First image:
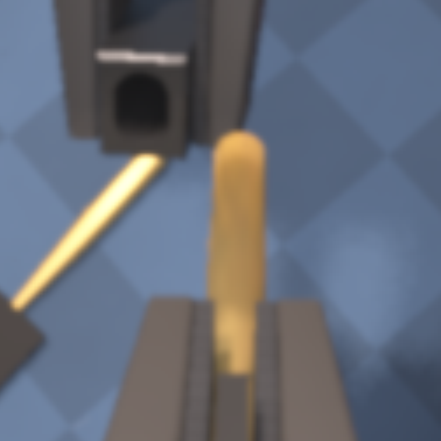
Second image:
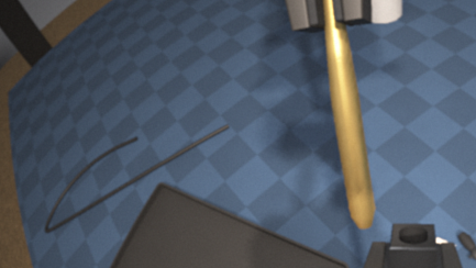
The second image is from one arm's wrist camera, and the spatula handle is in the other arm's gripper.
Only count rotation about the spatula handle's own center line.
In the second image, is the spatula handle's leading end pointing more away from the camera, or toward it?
away
